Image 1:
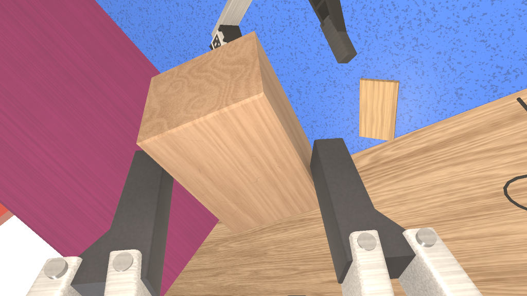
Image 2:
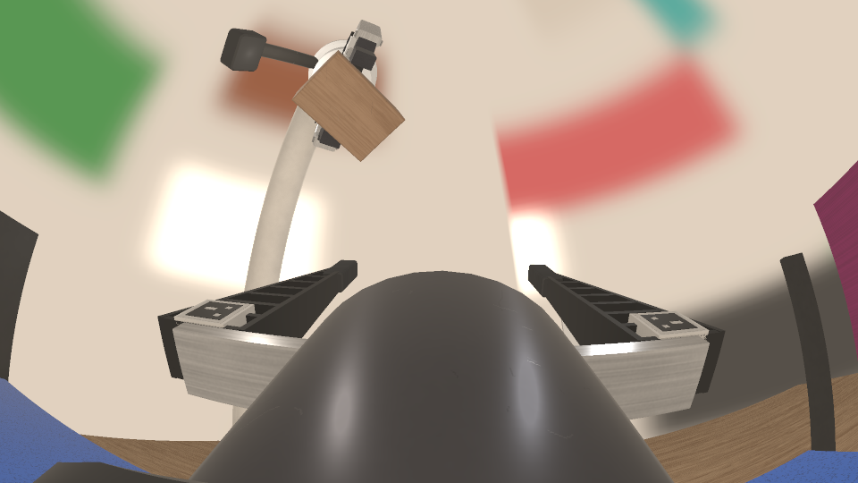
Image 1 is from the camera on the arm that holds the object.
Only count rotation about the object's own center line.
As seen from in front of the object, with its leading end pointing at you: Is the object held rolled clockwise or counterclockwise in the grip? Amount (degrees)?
24° clockwise
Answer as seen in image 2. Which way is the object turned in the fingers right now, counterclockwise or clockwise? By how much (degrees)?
24° clockwise
